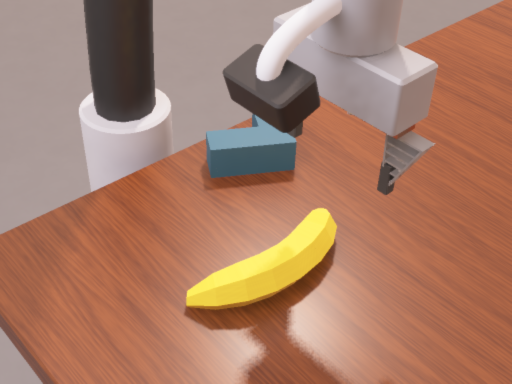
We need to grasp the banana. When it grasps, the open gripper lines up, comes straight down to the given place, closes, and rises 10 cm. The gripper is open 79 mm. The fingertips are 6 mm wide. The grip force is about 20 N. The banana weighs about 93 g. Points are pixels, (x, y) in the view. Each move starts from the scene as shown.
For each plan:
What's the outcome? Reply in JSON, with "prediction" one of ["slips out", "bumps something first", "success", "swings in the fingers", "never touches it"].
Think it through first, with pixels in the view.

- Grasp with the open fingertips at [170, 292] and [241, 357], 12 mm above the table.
Way in: clear.
Between the pads: nothing. They close 5 mm to the side of it.
Answer: {"prediction": "never touches it"}

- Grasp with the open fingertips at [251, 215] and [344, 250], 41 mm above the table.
Way in: clear.
Between the pads: nothing. They close 10 mm short of it.
Answer: {"prediction": "never touches it"}
